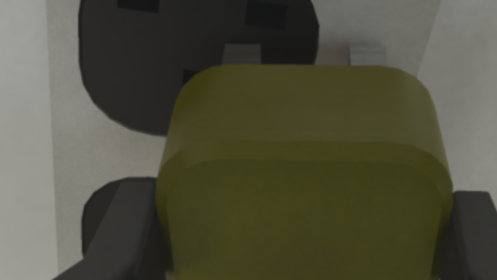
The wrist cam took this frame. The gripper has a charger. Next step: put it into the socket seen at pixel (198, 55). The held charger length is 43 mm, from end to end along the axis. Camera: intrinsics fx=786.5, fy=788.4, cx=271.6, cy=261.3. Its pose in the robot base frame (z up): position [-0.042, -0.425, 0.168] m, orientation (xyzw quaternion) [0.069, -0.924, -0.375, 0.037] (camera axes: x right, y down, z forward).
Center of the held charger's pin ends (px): (303, 100)
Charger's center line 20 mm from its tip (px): (303, 161)
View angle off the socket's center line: 30°
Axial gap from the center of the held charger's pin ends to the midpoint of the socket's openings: 1.3 mm
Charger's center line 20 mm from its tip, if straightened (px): (308, 165)
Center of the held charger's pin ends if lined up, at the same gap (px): (197, 59)
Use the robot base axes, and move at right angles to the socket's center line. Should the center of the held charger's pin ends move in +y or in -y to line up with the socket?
-y
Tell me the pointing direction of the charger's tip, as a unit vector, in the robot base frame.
[-0.06, 0.04, -1.00]
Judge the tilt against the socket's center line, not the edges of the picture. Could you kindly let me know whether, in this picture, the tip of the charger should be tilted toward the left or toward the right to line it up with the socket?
The tip should be tilted toward the left.
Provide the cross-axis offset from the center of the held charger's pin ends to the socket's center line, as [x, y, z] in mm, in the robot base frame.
[20.4, -5.7, 0.0]
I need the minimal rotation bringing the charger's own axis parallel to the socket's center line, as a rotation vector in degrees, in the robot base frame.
[-2, -3, 0]
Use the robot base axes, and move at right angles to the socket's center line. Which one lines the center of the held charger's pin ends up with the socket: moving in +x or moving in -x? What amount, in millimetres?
20.4 mm +x
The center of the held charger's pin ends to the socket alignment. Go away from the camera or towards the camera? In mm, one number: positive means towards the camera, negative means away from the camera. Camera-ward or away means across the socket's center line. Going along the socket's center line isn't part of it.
+8.4
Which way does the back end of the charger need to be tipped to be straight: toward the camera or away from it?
The back end needs to be tipped away from the camera.
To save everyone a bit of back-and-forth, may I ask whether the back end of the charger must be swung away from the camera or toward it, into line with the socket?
Away
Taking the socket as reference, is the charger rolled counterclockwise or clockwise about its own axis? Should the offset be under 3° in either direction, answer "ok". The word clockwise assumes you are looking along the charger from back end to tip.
Counterclockwise
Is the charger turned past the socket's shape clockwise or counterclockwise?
counterclockwise
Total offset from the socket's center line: 21.2 mm
